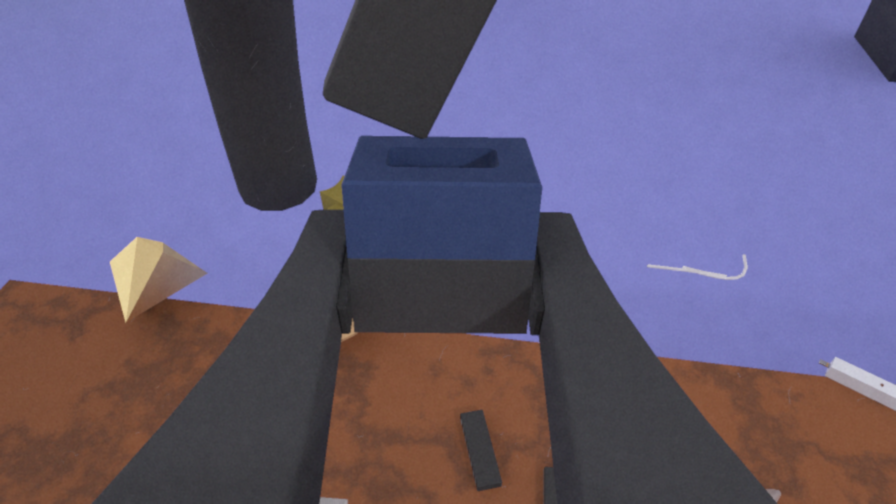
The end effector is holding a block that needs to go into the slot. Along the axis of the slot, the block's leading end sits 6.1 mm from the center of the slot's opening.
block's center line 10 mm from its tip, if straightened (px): (370, 32)
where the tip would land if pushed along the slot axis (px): (377, 155)
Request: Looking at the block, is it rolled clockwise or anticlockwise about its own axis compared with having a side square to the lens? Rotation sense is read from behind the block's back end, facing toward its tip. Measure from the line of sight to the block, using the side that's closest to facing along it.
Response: anticlockwise
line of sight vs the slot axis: 68.3 degrees
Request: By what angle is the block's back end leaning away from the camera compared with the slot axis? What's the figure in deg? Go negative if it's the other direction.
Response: -4.1
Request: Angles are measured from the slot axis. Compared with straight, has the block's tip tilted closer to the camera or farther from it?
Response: Farther from the camera.
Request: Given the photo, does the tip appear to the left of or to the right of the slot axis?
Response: left
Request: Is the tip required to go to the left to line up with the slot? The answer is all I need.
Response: no
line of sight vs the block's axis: 69.2 degrees
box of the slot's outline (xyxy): [384, 146, 500, 168]
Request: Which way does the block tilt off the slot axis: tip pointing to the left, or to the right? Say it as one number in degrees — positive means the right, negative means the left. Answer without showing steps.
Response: -25.6
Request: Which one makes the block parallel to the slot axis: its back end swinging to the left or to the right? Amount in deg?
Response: left, 25.6 degrees
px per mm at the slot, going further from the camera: 2.8
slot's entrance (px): (442, 157)
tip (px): (374, 111)
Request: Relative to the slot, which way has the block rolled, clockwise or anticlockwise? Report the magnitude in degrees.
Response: anticlockwise, 8.3 degrees
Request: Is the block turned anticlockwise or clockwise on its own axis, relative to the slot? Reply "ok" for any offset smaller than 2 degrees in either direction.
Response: anticlockwise
